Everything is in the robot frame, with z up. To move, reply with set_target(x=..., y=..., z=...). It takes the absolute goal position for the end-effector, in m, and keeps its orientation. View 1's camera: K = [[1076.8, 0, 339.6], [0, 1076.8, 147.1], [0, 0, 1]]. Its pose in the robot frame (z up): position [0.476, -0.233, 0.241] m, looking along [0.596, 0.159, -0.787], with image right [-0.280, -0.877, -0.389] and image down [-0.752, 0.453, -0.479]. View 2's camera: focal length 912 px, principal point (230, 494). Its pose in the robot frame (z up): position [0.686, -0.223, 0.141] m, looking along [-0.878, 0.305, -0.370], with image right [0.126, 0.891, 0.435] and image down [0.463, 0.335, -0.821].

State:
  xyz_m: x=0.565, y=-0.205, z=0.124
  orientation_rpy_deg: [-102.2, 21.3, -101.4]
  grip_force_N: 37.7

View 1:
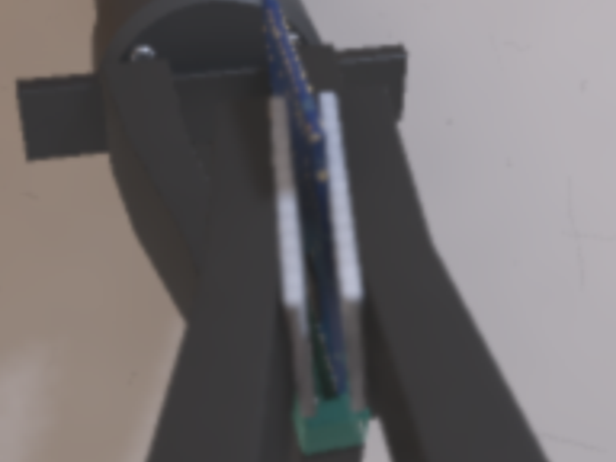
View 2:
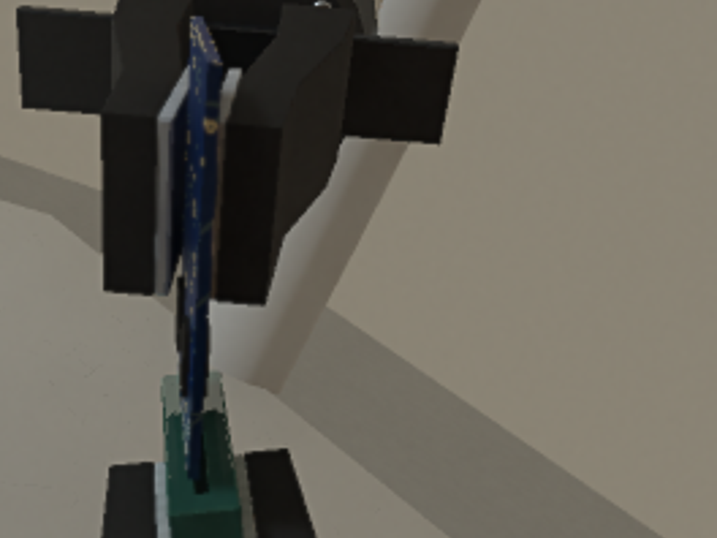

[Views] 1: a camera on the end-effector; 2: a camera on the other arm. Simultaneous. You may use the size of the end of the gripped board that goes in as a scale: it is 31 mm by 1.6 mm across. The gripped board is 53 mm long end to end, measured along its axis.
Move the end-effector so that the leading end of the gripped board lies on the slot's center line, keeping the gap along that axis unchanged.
set_target(x=0.566, y=-0.204, z=0.125)
